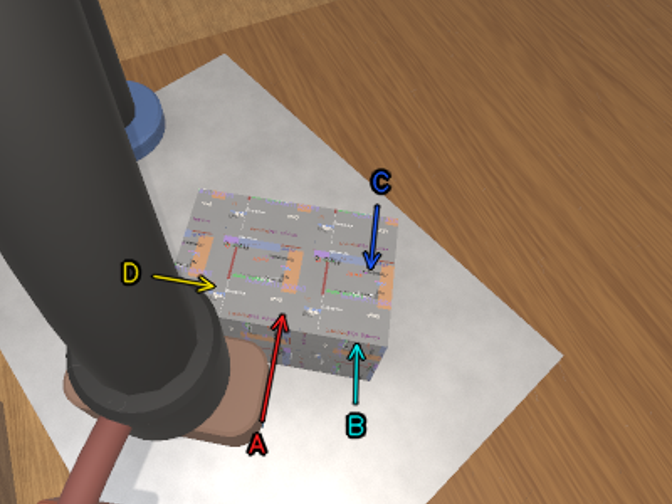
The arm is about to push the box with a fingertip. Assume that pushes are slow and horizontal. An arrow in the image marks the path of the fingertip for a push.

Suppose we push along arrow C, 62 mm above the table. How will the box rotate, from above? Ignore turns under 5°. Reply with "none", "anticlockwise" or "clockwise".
clockwise
